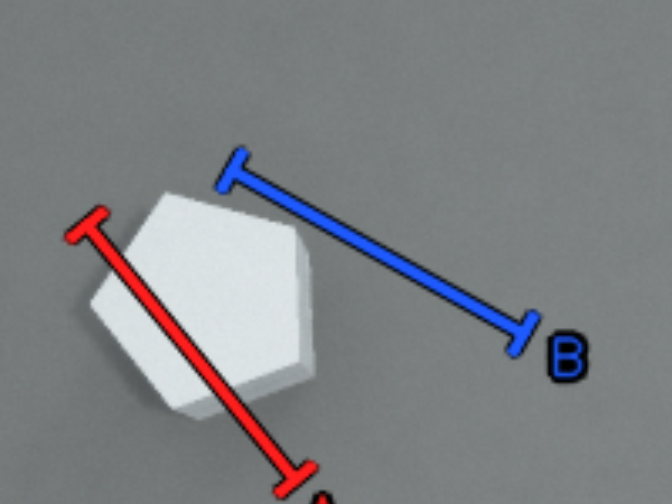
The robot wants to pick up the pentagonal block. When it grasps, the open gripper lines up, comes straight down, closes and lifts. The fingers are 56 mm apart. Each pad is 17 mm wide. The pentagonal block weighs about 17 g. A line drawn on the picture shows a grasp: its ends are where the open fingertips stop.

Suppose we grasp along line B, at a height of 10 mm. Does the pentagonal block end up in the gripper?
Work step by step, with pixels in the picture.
Open fingertips: (232, 170) and (523, 333)
Way in: clear.
The fingers overlap it by 14 mm from their tips.
They only catch its edge, so the first finger pushes it aside.
Answer: No.
